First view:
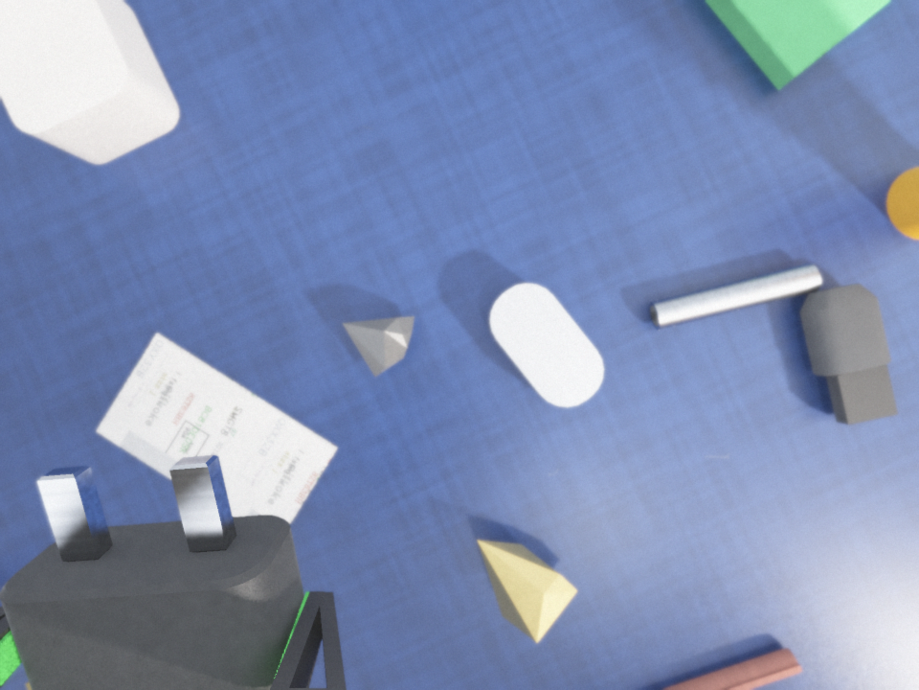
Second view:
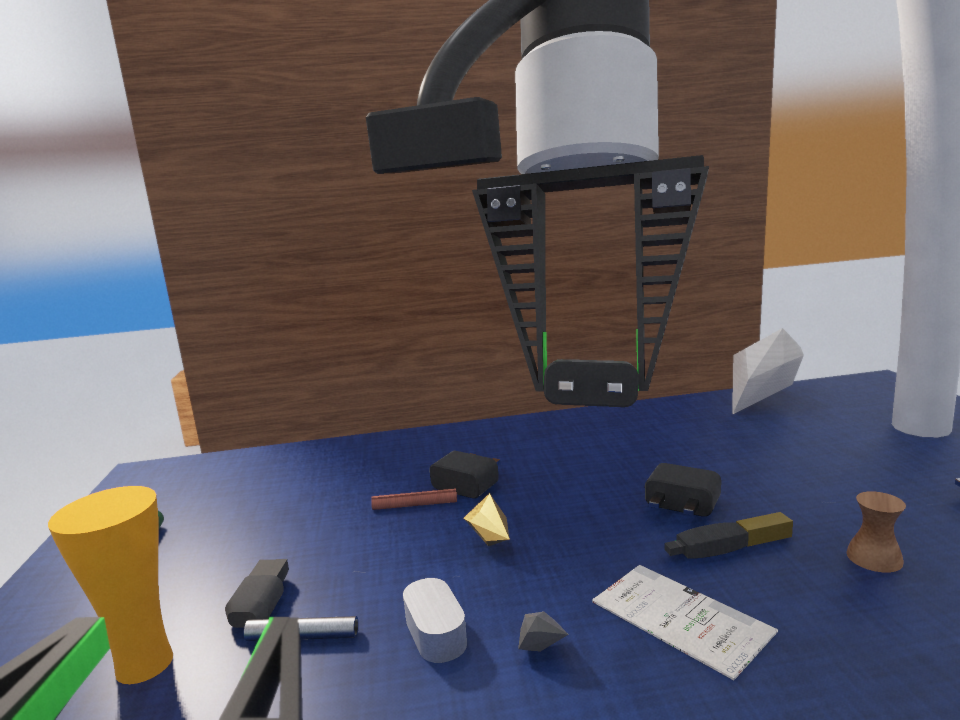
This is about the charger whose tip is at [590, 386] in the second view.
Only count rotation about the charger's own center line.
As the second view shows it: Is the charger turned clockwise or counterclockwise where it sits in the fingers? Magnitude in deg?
clockwise, 3°
